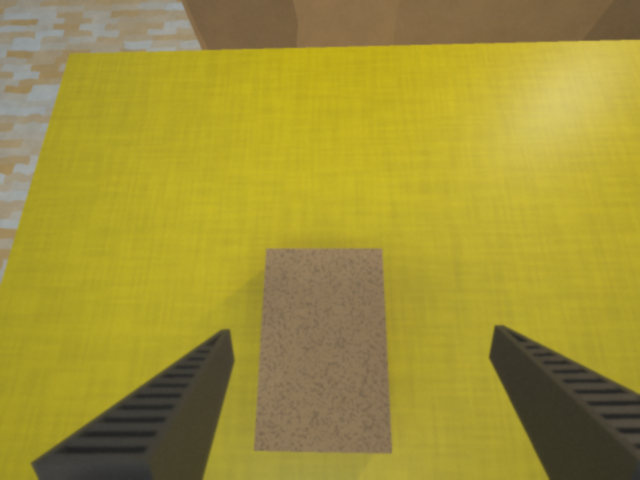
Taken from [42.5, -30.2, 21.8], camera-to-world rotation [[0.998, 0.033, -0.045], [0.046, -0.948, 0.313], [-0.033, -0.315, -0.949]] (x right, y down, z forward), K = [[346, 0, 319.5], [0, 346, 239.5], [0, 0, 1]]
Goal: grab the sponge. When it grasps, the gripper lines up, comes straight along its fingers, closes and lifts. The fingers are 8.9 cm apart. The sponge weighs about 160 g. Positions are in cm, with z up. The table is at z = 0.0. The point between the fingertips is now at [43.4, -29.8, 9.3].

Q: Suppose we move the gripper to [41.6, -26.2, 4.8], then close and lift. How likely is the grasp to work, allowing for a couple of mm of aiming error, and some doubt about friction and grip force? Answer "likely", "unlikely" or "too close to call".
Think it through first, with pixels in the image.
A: Open fingertips: [229, 271] and [405, 268]
Their height above the table: 4.8 cm
Way in: clear.
Between the pads: nothing. They close 1.9 cm short of it.
Answer: unlikely
